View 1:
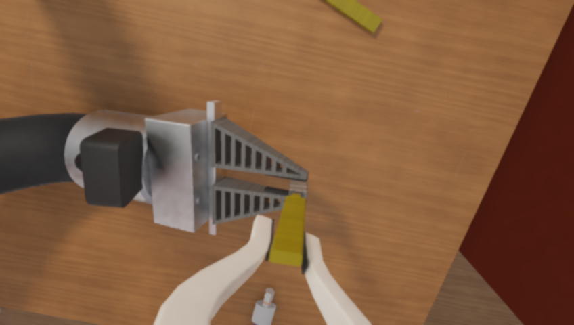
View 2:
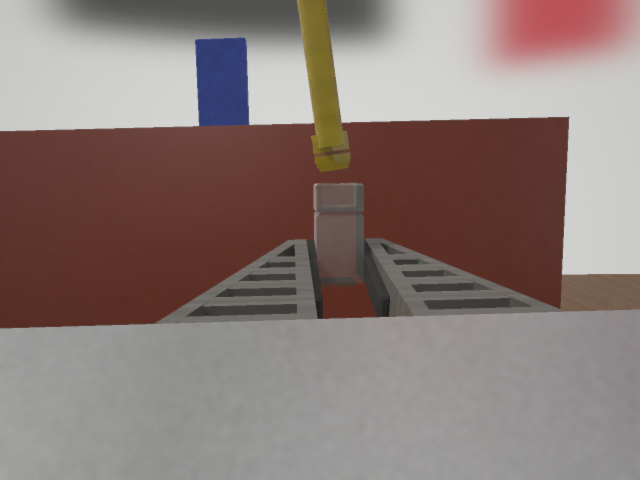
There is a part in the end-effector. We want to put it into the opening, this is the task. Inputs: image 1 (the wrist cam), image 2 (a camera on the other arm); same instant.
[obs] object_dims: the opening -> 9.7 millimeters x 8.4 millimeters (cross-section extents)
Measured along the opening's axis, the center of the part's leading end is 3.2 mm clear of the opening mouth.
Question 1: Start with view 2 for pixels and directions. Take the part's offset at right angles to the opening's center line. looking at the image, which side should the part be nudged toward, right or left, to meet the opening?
right

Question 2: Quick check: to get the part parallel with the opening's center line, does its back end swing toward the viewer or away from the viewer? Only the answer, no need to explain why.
away

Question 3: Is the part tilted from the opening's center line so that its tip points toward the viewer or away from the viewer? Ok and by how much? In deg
3° away
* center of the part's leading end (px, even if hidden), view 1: (296, 198)
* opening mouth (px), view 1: (297, 197)
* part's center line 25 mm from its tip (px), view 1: (293, 212)
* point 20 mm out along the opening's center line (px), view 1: (297, 212)
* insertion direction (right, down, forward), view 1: [0.06, -0.32, 0.94]
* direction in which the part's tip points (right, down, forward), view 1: [0.08, -0.19, 0.98]
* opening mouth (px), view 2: (337, 183)
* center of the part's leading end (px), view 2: (333, 169)
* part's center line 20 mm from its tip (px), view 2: (321, 81)
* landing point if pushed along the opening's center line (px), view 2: (333, 183)
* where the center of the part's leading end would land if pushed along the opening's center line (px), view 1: (296, 196)
